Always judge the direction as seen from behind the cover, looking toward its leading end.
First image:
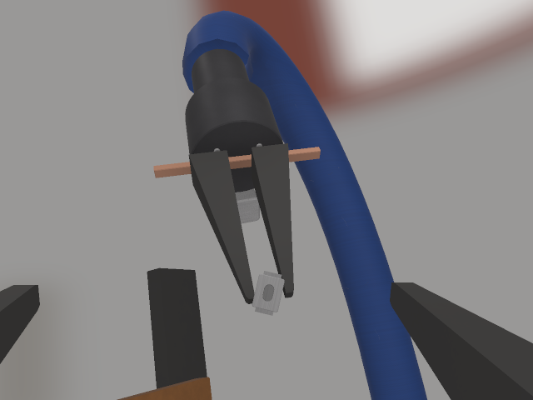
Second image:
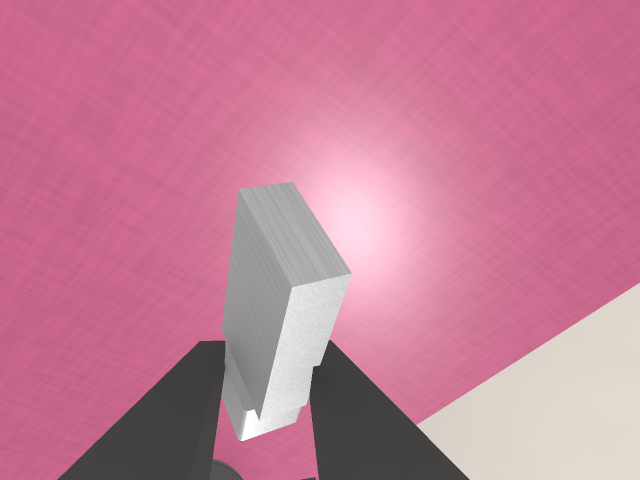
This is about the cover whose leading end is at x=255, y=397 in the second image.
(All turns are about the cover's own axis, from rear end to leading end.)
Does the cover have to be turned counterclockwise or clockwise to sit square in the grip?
Clockwise

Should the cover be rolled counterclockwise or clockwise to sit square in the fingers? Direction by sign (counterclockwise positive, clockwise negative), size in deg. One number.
-22.2
